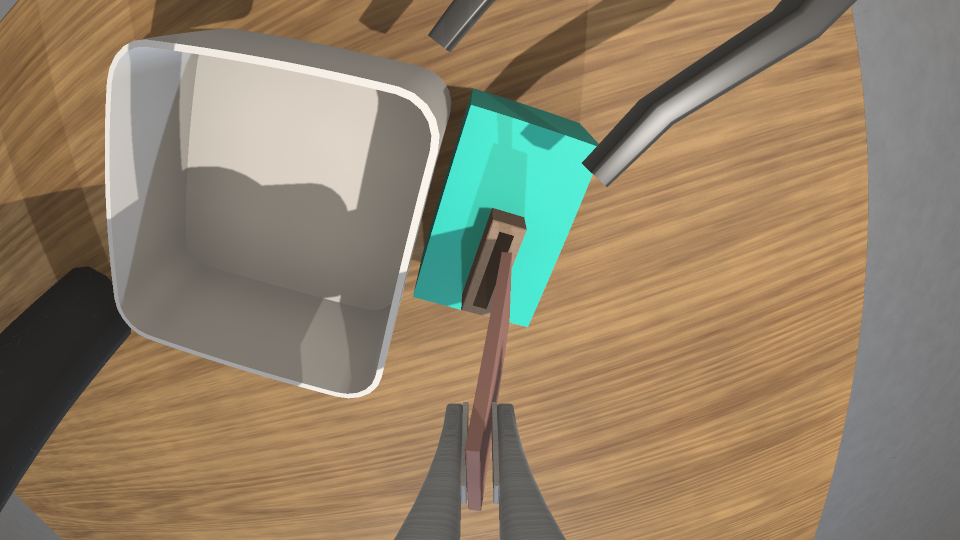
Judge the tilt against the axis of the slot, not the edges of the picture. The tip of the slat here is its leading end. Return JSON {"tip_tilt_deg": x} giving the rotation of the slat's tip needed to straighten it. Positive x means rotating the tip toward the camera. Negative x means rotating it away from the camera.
{"tip_tilt_deg": -7}

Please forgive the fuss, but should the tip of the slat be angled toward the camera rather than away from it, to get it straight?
No

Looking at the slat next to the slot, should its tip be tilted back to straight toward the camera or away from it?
Its tip should be tilted back away from the camera.

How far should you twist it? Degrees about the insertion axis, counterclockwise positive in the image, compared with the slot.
-17

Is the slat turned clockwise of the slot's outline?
No.

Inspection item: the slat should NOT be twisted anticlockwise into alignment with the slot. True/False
True

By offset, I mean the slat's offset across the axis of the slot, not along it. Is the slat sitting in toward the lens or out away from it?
out

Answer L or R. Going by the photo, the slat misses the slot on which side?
R

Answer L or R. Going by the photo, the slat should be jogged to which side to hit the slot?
L

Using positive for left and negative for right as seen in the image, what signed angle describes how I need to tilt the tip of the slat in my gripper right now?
8°

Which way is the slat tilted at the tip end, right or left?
Right
